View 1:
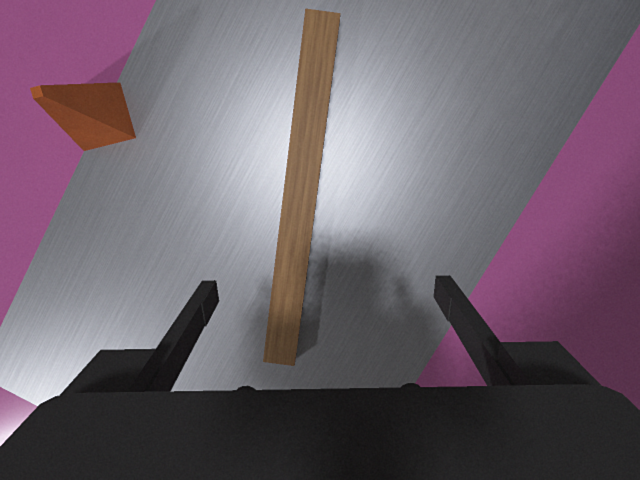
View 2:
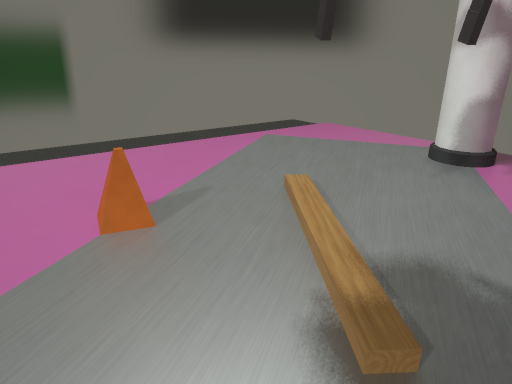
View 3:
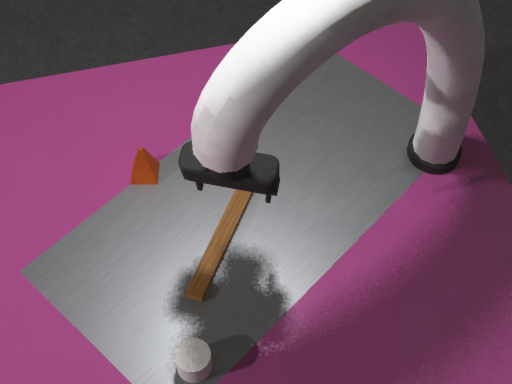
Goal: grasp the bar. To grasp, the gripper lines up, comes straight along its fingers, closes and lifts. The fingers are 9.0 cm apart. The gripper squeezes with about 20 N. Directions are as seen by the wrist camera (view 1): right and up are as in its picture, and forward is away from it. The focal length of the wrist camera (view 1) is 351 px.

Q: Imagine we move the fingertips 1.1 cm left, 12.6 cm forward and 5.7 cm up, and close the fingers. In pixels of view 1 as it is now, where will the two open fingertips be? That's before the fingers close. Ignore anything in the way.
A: [251, 194] and [367, 191]

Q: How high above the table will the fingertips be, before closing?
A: 2.0 cm

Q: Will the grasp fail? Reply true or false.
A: true
